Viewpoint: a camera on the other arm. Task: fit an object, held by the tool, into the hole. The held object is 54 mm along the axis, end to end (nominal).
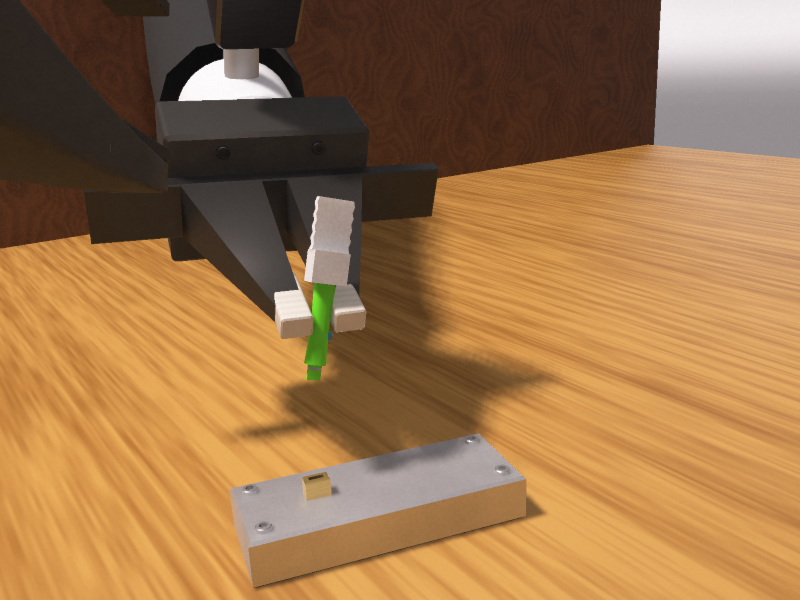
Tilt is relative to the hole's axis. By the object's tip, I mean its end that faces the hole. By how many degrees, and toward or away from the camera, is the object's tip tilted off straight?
14.3 degrees, toward the camera.
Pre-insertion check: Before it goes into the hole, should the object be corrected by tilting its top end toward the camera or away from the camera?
Its top end should be tilted 14.3° toward the camera.
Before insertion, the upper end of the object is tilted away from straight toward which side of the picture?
Right
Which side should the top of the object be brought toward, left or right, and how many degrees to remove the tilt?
Left, 11.9°
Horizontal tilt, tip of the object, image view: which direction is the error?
Left
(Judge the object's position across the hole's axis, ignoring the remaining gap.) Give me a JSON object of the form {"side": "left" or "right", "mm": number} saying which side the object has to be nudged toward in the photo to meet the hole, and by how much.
{"side": "left", "mm": 1.7}
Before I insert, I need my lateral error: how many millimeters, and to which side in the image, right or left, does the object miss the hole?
1.7 mm, right
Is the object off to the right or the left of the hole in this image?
The right
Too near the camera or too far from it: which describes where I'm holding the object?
Too far from it.
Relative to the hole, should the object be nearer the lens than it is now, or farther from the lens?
Nearer
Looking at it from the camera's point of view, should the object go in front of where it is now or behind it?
front
